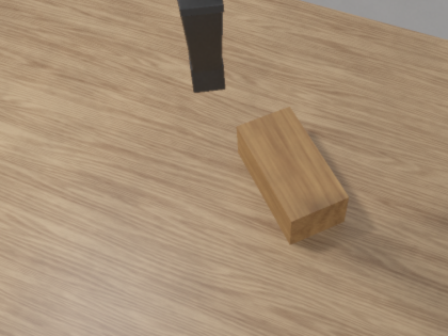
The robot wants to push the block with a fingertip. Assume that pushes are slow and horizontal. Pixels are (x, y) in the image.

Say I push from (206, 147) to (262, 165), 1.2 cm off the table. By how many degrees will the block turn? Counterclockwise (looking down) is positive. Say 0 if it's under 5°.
-17
